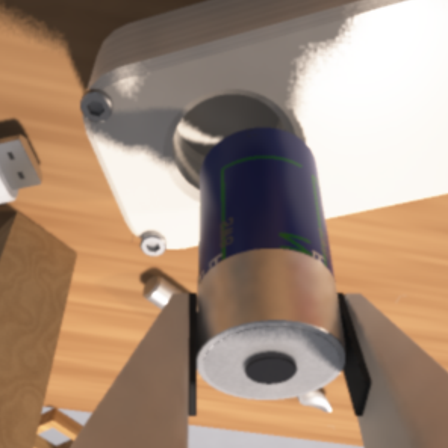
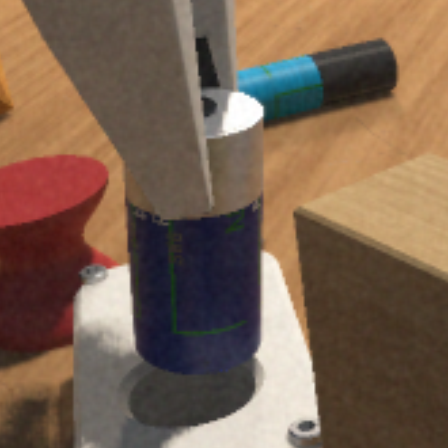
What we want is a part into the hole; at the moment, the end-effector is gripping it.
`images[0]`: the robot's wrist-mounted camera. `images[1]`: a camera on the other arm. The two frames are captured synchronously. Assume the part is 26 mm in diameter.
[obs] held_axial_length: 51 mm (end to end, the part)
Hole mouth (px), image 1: (229, 153)
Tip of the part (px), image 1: (258, 175)
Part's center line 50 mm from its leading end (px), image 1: (270, 365)
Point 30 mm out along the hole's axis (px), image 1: (234, 234)
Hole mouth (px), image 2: (190, 383)
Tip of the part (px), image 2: (198, 339)
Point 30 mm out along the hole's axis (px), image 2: (164, 252)
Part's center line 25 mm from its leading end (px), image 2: (194, 231)
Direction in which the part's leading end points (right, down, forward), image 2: [-0.03, 0.78, 0.63]
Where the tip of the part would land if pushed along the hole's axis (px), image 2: (202, 366)
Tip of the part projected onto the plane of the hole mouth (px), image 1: (256, 160)

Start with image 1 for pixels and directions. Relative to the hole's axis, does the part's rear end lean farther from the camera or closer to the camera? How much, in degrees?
Farther, 7.6 degrees

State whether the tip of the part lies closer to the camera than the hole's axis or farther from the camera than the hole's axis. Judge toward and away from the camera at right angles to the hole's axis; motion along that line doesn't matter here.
Farther

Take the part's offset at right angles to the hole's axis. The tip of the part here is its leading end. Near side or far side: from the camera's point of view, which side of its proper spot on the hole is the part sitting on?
Far side

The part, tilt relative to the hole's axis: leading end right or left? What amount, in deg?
Right, 1.7 degrees

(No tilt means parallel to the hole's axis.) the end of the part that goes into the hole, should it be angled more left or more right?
left

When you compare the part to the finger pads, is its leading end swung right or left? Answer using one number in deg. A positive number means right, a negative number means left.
1.2

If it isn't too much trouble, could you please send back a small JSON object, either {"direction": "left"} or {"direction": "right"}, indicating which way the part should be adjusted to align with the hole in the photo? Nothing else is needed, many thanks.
{"direction": "left"}

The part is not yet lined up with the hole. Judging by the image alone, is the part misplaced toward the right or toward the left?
Toward the right

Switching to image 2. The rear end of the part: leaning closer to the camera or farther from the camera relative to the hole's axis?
Closer

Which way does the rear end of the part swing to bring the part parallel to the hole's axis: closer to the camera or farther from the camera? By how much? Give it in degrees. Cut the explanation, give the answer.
Farther, 2.7 degrees
